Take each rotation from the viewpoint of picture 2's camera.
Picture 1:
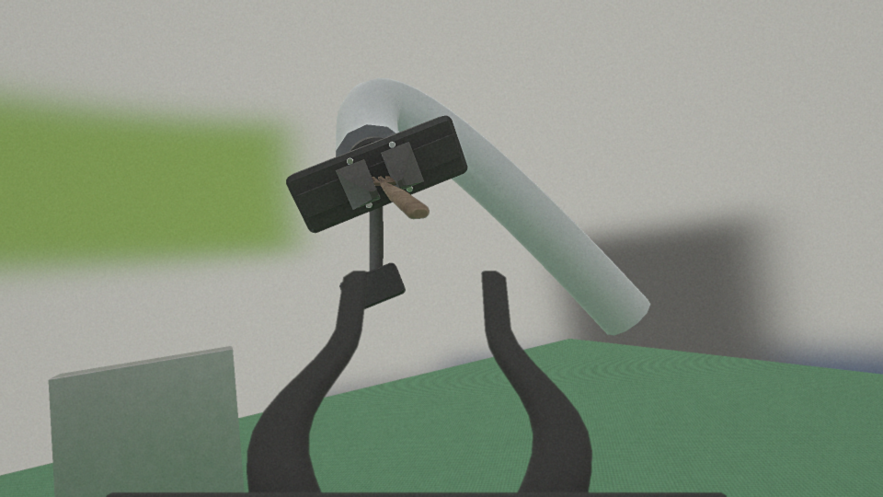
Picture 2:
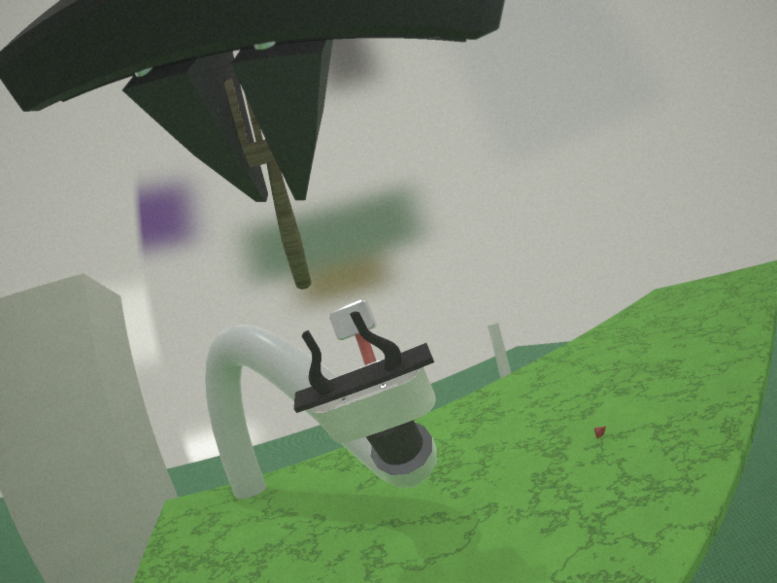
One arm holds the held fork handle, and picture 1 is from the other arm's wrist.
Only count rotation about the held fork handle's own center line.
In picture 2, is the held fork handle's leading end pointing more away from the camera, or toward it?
Away

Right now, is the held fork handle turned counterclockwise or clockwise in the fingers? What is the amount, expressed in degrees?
Counterclockwise, 19 degrees

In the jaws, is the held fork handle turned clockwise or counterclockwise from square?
Counterclockwise
